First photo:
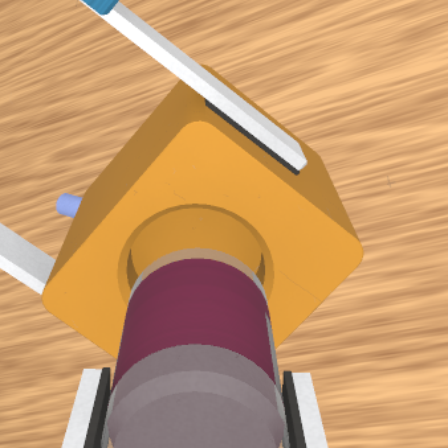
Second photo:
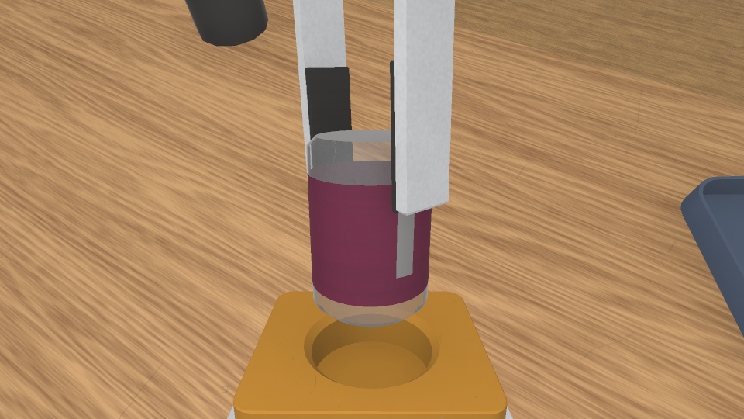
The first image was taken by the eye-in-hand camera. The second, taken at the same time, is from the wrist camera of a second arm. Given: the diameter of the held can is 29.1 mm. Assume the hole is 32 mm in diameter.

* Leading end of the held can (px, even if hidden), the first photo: (198, 305)
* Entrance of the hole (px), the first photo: (195, 275)
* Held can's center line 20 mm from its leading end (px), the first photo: (196, 367)
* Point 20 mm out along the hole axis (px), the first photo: (194, 328)
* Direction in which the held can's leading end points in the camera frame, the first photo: [0.00, -0.26, 0.97]
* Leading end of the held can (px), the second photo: (370, 298)
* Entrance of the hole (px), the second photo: (371, 340)
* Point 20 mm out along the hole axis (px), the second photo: (371, 271)
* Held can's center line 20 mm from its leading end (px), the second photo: (370, 225)
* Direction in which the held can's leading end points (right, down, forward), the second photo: [0.00, 0.96, 0.29]
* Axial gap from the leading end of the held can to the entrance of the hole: 0.0120 m
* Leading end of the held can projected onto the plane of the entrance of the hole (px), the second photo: (370, 338)
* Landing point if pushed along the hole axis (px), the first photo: (198, 275)
